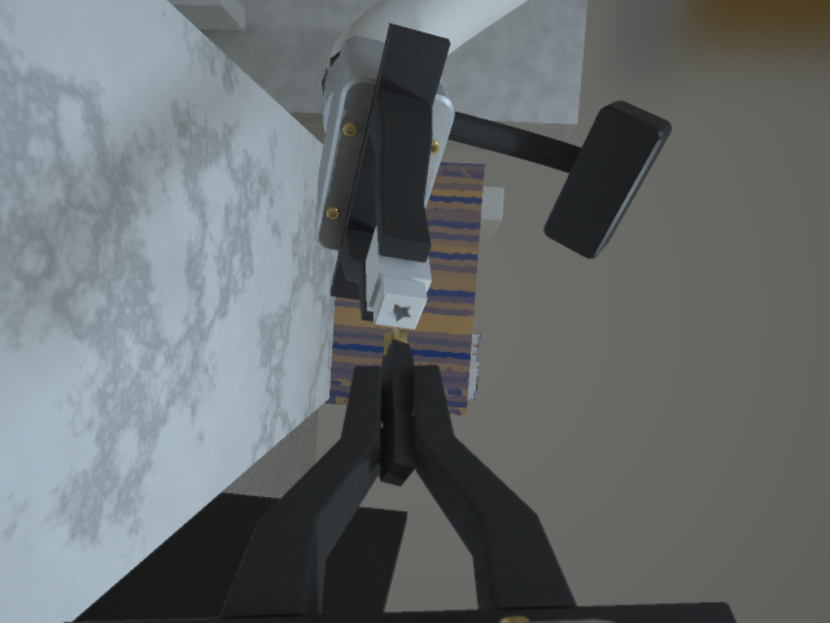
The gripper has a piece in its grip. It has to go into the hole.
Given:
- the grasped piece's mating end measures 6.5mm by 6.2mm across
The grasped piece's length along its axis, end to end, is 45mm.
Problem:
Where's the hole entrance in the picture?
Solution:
(400, 312)
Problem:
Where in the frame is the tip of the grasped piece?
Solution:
(396, 335)
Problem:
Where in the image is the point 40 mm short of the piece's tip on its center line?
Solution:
(397, 455)
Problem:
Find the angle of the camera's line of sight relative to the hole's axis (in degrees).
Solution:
46°
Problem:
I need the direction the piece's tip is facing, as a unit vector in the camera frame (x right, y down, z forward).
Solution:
[-0.03, -0.63, 0.77]
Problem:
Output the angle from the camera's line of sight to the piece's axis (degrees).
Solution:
42°
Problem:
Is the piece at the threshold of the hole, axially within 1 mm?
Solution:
no
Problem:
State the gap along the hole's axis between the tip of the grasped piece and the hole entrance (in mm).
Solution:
5.6 mm
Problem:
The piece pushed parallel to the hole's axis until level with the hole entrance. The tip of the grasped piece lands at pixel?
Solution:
(395, 320)
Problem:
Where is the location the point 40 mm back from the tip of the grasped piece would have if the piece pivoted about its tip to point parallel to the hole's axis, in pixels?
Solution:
(405, 467)
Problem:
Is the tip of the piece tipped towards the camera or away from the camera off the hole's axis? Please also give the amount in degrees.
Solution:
away, 7°
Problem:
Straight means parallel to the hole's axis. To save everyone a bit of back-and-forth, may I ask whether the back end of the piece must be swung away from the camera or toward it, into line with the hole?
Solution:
Away
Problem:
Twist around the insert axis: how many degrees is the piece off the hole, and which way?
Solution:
11°, clockwise
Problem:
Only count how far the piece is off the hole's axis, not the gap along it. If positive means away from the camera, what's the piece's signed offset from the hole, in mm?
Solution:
+2.9 mm
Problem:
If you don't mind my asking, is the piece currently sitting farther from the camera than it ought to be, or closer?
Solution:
farther
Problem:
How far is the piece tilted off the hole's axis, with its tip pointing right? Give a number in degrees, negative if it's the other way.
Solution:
+2
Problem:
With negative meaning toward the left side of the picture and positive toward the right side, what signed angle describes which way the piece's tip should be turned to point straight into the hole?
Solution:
-2°
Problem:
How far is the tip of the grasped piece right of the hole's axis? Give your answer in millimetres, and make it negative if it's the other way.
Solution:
-1.5
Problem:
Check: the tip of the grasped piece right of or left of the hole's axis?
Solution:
left
